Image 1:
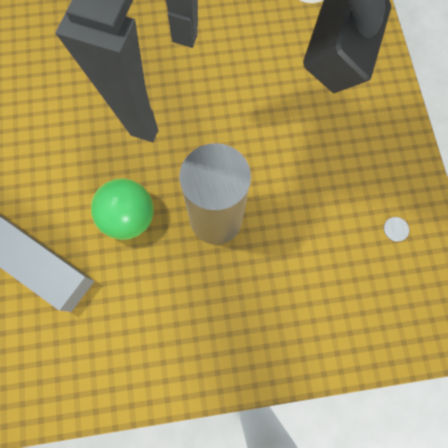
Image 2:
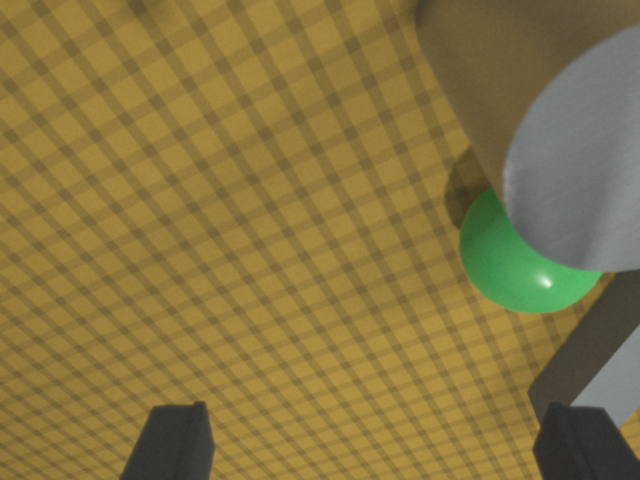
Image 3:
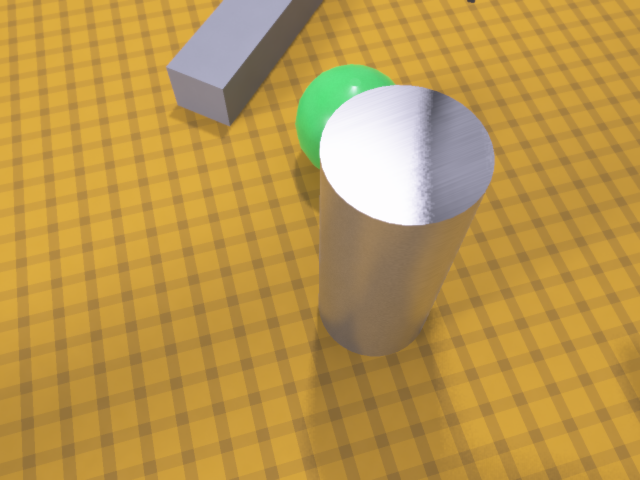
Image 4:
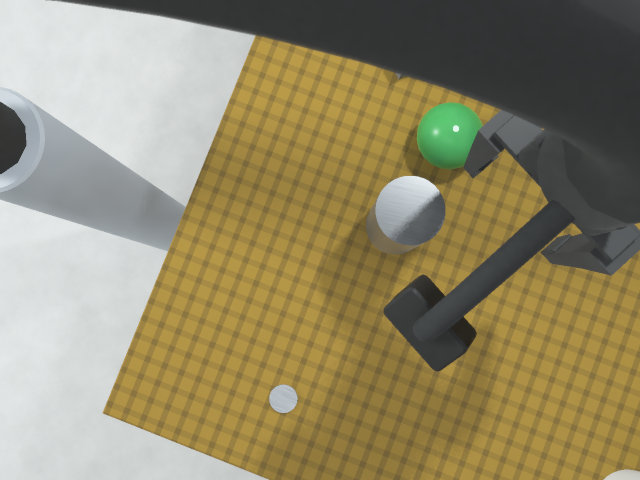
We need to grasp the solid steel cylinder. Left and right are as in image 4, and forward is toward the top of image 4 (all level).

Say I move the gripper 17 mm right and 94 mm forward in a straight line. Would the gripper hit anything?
No
